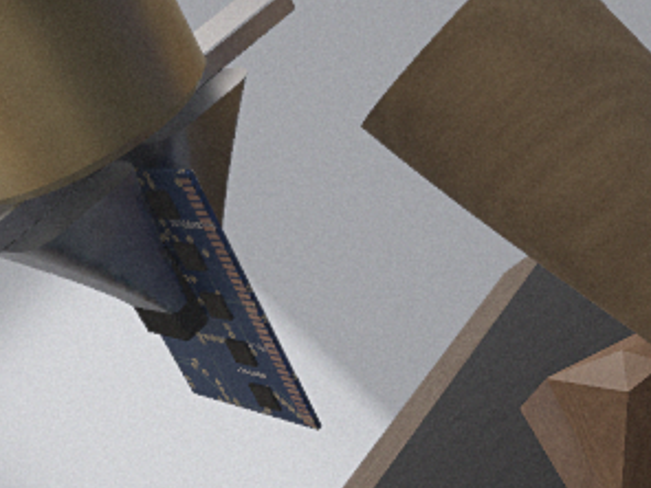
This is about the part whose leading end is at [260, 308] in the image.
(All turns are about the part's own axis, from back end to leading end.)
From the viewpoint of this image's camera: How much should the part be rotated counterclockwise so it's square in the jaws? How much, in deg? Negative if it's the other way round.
+1
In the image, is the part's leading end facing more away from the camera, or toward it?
toward
